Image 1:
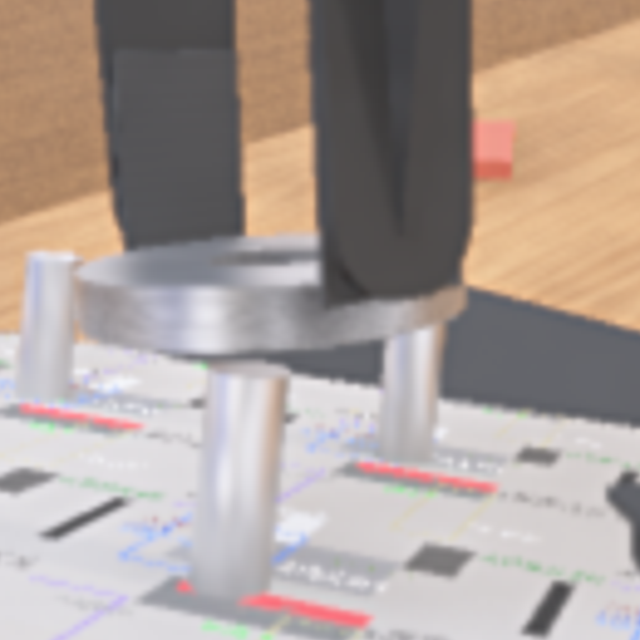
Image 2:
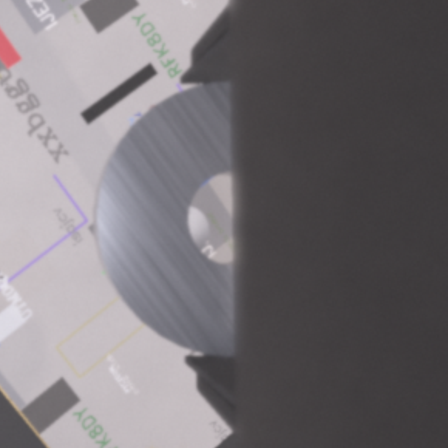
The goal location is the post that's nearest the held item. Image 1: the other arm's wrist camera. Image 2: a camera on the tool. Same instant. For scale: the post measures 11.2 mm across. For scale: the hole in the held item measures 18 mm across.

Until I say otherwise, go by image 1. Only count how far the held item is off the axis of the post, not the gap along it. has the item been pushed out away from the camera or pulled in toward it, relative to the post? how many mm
pushed out away from the camera, 5.3 mm
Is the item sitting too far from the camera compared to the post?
Yes
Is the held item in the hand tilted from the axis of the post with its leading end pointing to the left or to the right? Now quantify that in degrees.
8 degrees right
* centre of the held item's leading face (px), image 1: [275, 313]
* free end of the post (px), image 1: [249, 369]
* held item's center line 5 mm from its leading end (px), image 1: [273, 277]
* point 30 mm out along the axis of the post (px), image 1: [270, 146]
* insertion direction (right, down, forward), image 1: [-0.10, 1.00, 0.02]
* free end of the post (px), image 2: [184, 232]
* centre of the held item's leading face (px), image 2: [221, 218]
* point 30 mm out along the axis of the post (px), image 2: [252, 245]
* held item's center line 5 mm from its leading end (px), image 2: [229, 218]
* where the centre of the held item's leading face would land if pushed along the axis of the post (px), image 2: [207, 217]
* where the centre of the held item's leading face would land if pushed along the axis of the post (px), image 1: [271, 363]
